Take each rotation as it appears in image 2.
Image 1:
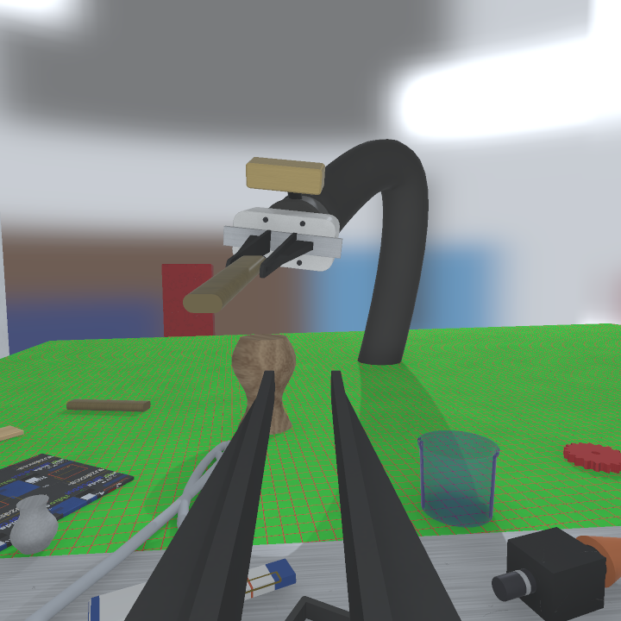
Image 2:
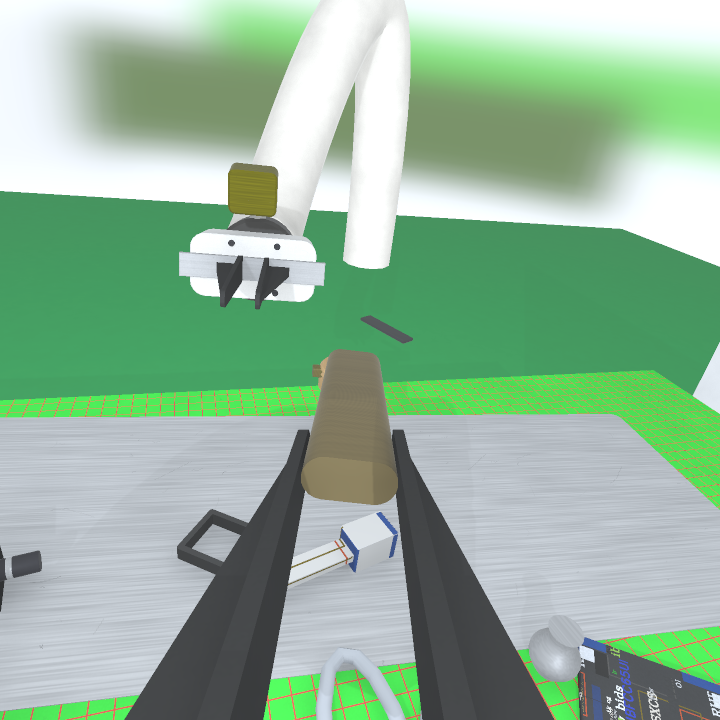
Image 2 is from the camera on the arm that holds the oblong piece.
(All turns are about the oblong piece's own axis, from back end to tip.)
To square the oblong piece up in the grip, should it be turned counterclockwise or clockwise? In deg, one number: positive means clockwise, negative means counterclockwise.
-7
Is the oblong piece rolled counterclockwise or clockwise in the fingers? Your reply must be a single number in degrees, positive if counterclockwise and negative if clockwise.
-7
